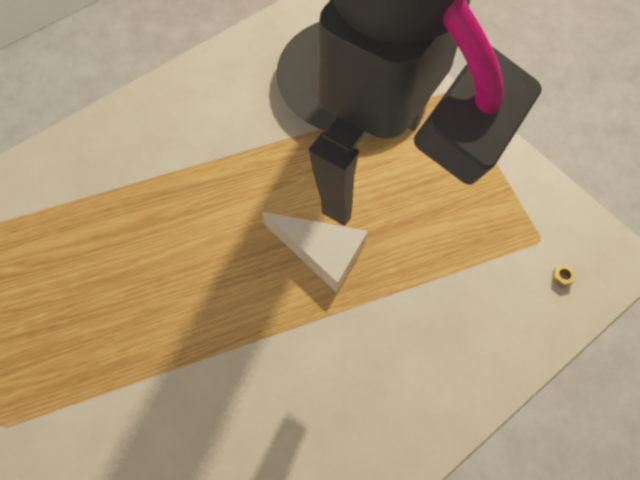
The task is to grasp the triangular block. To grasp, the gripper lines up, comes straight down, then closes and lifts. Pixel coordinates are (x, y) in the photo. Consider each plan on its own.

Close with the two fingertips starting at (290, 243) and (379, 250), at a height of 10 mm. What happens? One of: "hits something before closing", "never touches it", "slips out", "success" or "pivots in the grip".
hits something before closing

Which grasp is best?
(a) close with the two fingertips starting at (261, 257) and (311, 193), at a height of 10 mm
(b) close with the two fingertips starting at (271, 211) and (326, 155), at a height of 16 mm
(a)

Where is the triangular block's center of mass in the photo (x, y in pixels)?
(321, 246)

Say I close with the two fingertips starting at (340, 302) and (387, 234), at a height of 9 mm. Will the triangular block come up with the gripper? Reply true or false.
false

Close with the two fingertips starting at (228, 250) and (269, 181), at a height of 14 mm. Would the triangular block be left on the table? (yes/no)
yes

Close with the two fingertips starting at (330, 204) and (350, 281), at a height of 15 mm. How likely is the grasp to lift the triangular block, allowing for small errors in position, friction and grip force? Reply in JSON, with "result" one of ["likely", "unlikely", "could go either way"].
{"result": "could go either way"}
